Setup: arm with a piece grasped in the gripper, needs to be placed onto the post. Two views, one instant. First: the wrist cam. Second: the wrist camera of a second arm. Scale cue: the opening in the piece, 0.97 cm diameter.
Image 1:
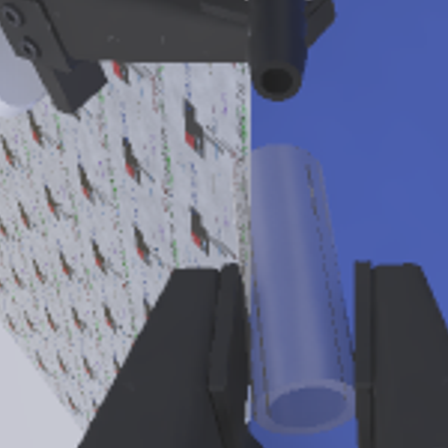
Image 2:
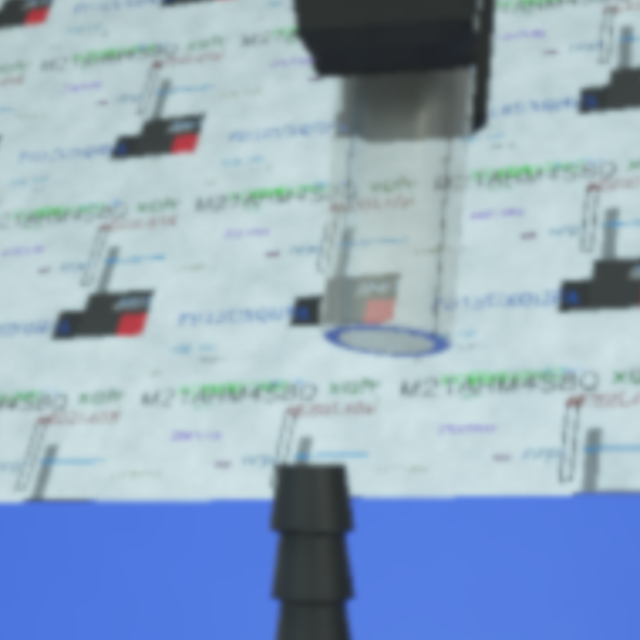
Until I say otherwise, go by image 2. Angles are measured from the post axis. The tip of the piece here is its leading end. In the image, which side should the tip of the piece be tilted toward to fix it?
Right
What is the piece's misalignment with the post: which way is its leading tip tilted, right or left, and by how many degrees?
Left, 4 degrees
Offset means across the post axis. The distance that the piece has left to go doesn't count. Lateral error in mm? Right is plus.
7.6 mm
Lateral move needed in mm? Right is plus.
-7.6 mm
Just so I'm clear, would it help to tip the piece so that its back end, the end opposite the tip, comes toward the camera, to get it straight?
Yes
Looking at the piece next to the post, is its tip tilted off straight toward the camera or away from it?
Its tip is tilted off toward the camera.
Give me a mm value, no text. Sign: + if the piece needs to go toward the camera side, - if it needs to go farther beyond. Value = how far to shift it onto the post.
-2.0
